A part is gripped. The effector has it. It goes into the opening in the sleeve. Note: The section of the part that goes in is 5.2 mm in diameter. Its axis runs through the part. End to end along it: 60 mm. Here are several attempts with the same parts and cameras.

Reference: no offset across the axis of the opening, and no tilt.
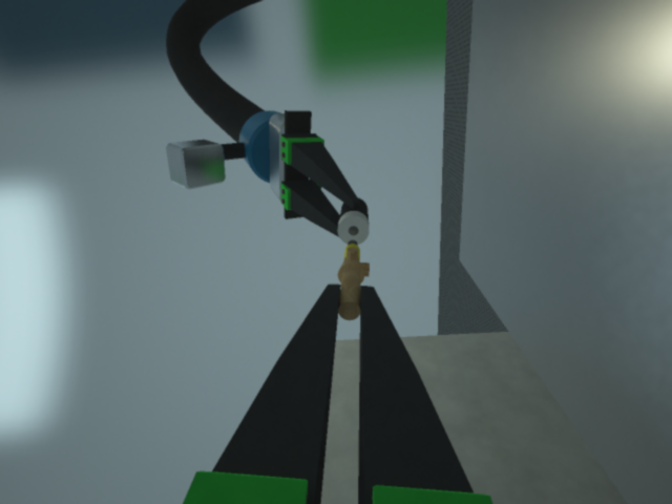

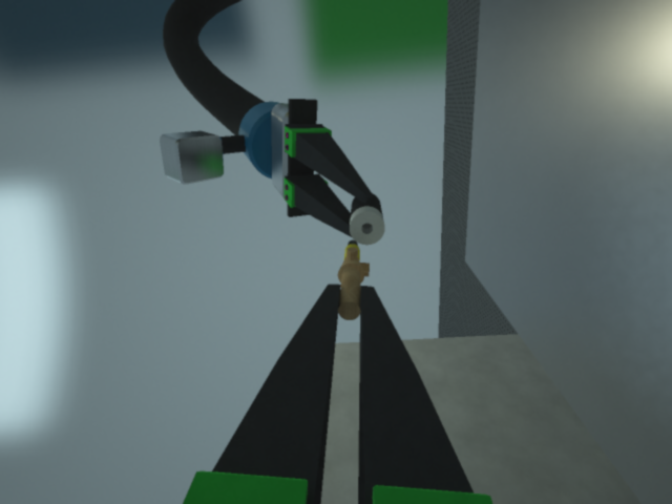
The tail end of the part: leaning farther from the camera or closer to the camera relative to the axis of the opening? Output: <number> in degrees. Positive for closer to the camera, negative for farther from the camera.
0
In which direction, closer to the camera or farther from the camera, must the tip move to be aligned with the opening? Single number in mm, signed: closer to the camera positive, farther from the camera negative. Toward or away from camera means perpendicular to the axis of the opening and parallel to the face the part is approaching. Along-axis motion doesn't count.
8.4
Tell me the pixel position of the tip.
(352, 244)
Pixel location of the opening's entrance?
(367, 228)
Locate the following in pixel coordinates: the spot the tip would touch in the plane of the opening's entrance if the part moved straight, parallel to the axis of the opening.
(352, 244)
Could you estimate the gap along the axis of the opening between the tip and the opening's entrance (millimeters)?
0.4 mm
